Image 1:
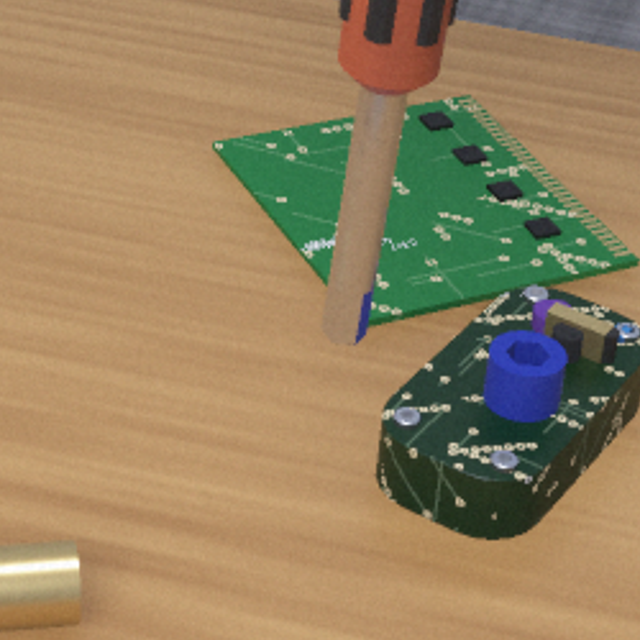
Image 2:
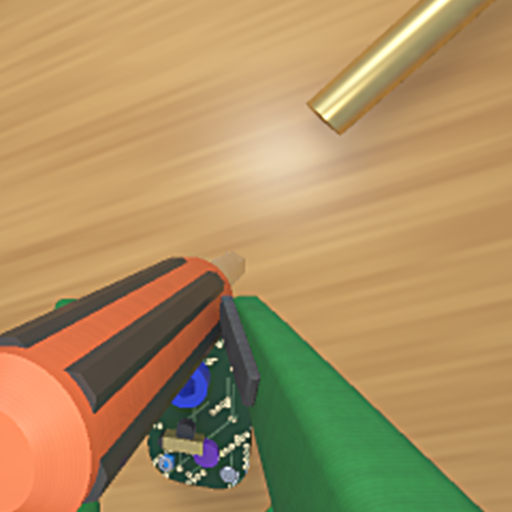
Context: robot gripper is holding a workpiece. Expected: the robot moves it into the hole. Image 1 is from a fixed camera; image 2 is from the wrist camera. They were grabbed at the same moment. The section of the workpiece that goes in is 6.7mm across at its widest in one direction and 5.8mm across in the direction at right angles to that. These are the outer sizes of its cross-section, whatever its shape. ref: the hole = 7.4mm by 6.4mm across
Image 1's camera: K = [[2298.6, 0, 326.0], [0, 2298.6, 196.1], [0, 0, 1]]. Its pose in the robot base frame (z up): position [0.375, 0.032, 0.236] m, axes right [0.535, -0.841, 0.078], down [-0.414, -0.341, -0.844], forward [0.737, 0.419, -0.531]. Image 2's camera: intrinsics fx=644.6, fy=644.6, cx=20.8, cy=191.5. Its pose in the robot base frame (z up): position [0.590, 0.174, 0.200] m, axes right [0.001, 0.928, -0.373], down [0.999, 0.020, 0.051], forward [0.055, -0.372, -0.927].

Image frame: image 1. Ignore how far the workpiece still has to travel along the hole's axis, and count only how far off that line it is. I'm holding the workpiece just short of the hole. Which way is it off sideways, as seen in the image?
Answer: Left.
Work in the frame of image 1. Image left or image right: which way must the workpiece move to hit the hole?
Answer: Image right
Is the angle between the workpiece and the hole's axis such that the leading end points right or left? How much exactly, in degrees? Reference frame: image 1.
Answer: 3° left
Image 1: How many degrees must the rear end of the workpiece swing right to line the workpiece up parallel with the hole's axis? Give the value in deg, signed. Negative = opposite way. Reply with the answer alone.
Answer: -3
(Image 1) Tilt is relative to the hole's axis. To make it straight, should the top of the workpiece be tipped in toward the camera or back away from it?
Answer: It should be tipped 4 degrees back away from the camera.
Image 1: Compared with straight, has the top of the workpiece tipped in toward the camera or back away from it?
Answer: It has tipped 4 degrees in toward the camera.
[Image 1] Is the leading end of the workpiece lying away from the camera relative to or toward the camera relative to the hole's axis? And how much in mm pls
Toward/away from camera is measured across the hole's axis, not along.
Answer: 27.8 mm toward
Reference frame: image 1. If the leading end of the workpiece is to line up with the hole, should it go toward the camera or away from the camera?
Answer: away
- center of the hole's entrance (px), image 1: (528, 353)
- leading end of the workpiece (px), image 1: (343, 333)
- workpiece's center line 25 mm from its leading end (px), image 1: (366, 196)
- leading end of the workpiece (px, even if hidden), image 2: (232, 264)
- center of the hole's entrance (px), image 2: (183, 385)
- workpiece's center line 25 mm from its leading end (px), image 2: (214, 279)
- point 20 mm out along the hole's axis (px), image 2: (172, 412)
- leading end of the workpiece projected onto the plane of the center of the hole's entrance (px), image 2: (237, 253)
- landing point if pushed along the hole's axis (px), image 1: (333, 435)
